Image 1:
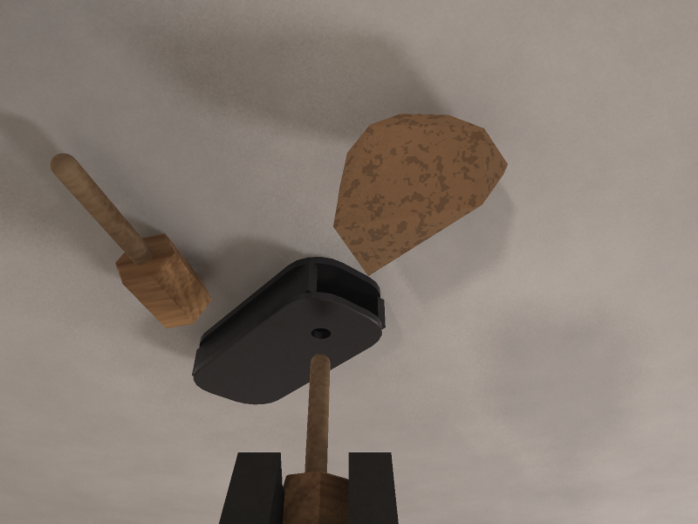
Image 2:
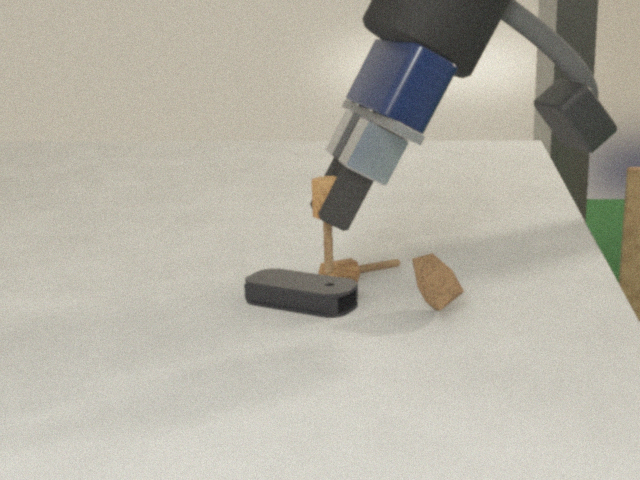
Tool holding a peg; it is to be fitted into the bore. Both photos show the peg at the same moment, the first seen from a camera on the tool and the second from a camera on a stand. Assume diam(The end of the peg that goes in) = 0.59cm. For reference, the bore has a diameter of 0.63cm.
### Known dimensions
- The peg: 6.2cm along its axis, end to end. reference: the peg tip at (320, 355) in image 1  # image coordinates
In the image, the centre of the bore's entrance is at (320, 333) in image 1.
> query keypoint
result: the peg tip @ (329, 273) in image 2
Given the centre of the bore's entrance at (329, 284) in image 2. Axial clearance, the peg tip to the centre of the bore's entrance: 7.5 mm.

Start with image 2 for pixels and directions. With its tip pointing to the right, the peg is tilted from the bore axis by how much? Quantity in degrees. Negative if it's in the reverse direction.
0
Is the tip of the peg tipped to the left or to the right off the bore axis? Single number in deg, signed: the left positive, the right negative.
0
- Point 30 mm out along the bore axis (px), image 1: (317, 426)
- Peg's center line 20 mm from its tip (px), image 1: (318, 418)
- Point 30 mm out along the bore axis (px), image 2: (328, 239)
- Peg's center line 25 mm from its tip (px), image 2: (328, 235)
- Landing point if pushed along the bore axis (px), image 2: (329, 284)
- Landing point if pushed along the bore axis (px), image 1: (321, 333)
